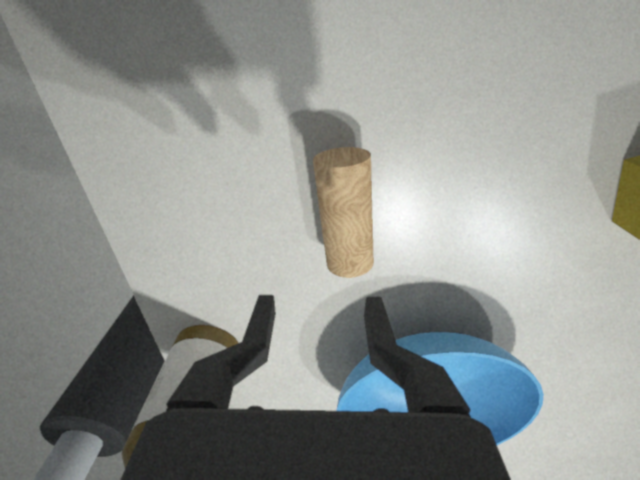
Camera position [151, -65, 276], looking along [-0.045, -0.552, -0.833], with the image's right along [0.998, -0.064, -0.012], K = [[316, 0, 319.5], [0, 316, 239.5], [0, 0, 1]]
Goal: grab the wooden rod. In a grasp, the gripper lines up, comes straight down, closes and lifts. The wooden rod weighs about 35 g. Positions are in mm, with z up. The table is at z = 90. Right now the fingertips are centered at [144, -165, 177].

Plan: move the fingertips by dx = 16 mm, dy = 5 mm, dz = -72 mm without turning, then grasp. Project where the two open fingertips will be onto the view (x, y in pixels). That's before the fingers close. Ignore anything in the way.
[314, 214] and [378, 215]

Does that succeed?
Yes.

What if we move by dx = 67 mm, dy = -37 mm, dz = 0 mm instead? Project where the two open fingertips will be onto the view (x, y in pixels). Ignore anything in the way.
[421, 354] and [501, 355]

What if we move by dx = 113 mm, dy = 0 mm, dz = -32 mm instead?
[505, 251] and [582, 253]
